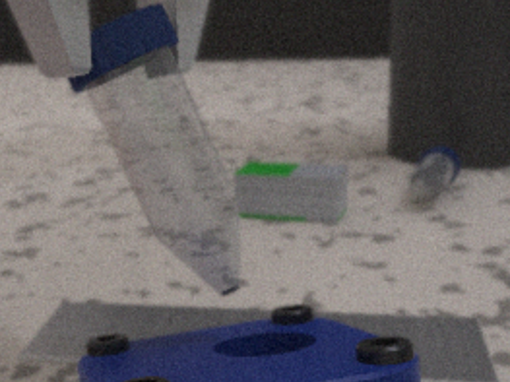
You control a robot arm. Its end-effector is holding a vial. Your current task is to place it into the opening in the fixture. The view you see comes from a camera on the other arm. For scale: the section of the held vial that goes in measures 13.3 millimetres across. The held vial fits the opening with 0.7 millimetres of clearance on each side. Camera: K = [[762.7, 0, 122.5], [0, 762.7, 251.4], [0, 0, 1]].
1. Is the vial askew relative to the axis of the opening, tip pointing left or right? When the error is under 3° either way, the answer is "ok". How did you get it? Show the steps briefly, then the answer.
Tip at (230,290)
30 mm back along its center line: (144,105)
If it were straight, that would be at (206,87)
The difference has a component of 62.9 px left
At about 6.94 px/mm, that's 62.9 / 6.94 = 9.1 mm
Its tail end leans asin(9.1 / 30) = 18° that way, so its tip points right
Answer: Right
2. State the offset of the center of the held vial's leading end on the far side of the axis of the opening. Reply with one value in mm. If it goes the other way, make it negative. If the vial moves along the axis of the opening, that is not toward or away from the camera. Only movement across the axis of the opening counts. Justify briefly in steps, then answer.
Tip at (230,290), opening at (264,343)
Gap along the axis ≈ 7.7 mm
Pushed straight in, it lands at (236,341)
Its miss has a component of 5.1 px away from the camera
Scale that way ≈ 1.51 px/mm
Offset = 5.1 / 1.51 = 3.4 mm
Answer: 3.4
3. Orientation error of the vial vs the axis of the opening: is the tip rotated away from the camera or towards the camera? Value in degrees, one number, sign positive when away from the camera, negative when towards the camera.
6
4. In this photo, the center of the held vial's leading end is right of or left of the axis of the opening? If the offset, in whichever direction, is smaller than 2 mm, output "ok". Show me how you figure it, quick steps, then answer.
Tip at (230,290), opening at (264,343)
Gap along the axis ≈ 7.7 mm
Pushed straight in, it lands at (236,341)
Its miss has a component of 26.9 px left
Scale that way ≈ 6.88 px/mm
Offset = 26.9 / 6.88 = 3.9 mm
Answer: Left
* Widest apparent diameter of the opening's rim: 103 px
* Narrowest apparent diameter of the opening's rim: 23 px
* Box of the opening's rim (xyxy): [213, 332, 315, 356]
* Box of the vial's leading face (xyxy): [220, 285, 240, 296]
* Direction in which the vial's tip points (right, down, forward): [0.43, 0.89, 0.13]
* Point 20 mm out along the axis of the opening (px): (247,206)
